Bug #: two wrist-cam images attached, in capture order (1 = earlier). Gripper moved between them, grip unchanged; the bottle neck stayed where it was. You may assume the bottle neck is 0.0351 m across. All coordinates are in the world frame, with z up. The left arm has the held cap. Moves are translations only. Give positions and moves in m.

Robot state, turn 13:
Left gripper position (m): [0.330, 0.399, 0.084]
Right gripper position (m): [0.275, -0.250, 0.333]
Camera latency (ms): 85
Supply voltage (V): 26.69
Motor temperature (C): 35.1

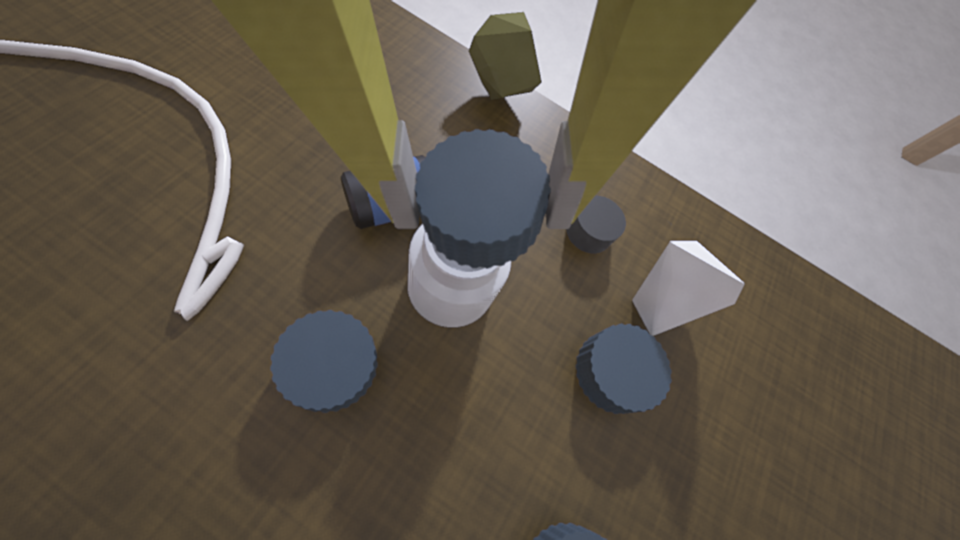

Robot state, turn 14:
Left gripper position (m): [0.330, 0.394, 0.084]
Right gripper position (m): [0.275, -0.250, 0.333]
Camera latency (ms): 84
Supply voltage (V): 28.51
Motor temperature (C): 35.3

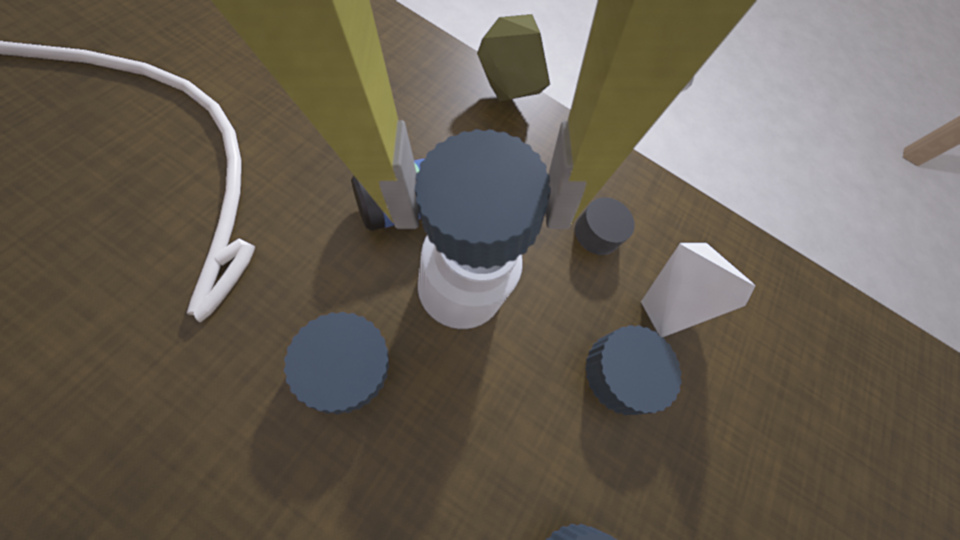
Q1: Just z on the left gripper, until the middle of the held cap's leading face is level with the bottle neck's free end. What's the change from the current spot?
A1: [0.000, 0.000, -0.026]

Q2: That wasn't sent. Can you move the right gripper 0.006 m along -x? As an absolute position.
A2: [0.269, -0.250, 0.333]
